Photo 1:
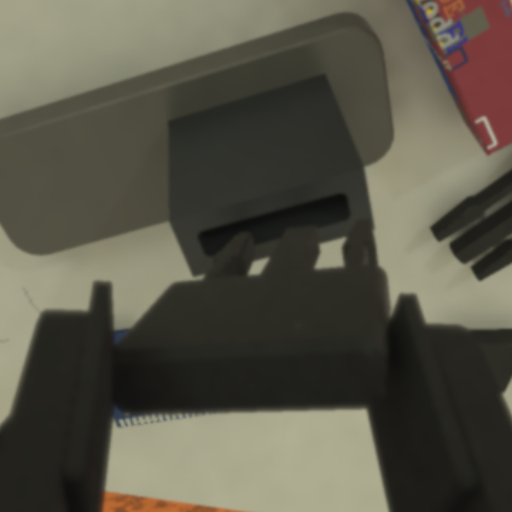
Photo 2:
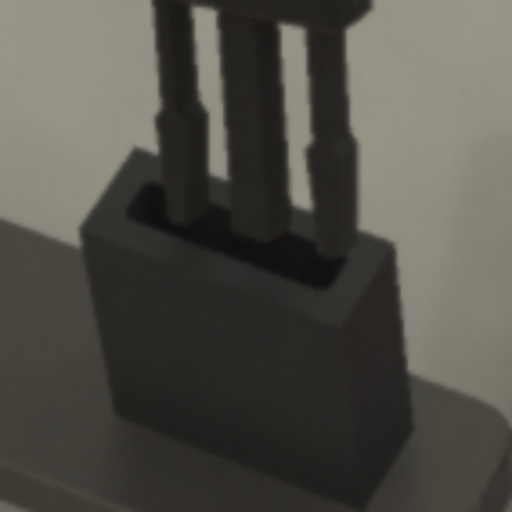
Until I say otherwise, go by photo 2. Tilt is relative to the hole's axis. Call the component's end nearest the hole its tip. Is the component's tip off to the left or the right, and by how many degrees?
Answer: The left, 4°
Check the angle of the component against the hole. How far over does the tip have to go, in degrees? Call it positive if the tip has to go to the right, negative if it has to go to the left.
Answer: +4°
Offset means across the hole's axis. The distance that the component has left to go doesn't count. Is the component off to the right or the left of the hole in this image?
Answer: The right
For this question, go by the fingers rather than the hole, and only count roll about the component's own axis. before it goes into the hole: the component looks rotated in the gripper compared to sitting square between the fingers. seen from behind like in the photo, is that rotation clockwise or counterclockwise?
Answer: counterclockwise
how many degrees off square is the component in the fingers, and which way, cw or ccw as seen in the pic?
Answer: 14° ccw
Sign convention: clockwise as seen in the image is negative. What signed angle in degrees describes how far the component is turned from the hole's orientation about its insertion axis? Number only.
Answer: -4
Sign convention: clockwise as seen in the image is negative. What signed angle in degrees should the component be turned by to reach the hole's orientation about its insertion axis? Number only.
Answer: 4
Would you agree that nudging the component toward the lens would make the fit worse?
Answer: Yes
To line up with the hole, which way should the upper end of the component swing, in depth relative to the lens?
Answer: Toward the lens
